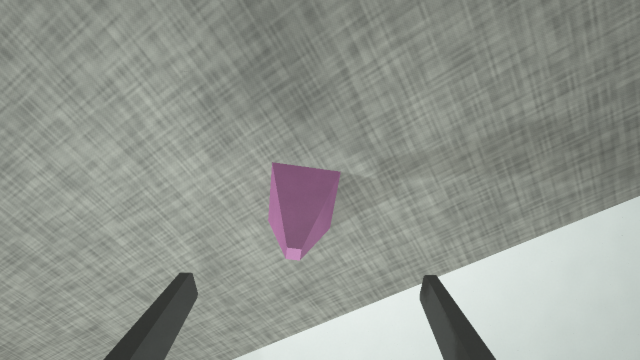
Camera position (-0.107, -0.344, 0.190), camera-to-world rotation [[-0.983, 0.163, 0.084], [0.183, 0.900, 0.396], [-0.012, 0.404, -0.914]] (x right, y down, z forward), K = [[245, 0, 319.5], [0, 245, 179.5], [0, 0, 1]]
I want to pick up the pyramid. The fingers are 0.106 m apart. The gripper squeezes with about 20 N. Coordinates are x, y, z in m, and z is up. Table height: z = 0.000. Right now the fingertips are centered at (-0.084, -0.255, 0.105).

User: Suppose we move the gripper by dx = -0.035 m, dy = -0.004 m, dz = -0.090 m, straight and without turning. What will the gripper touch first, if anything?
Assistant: The pyramid

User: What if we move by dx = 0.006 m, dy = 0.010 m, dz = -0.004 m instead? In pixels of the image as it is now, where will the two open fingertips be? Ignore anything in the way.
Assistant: (195, 293) and (406, 296)
